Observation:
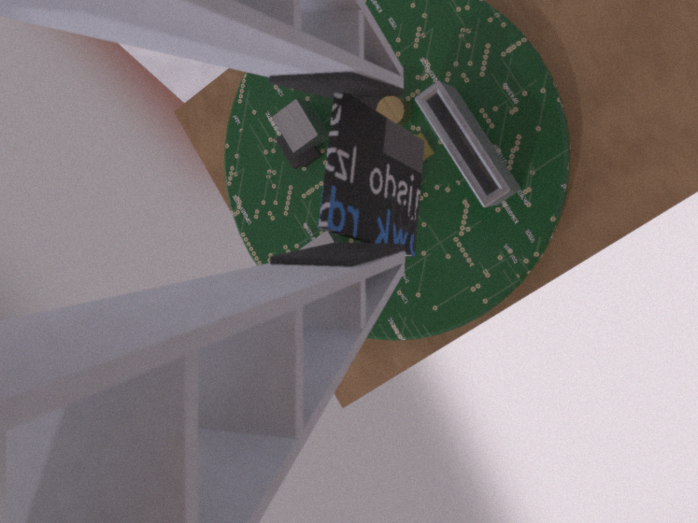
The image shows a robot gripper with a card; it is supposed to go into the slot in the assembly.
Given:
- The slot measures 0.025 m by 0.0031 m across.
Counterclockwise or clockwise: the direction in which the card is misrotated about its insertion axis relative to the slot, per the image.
clockwise
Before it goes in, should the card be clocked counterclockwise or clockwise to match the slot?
counterclockwise
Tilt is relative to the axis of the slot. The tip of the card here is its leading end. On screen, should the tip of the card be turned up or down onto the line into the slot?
up
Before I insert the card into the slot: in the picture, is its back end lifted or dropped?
Lifted
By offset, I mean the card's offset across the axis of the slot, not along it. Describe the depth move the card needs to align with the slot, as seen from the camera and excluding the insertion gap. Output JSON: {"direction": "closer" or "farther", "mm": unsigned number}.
{"direction": "closer", "mm": 6.7}
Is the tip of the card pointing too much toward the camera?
Yes
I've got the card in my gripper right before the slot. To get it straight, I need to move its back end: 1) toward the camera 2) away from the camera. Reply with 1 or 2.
1
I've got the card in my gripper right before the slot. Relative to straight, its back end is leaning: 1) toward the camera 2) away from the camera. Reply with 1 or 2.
2
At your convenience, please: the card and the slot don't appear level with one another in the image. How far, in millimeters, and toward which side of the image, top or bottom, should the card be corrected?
Toward the top, 11.7 mm
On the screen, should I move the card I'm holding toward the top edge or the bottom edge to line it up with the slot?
top
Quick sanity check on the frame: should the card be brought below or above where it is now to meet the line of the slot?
Above
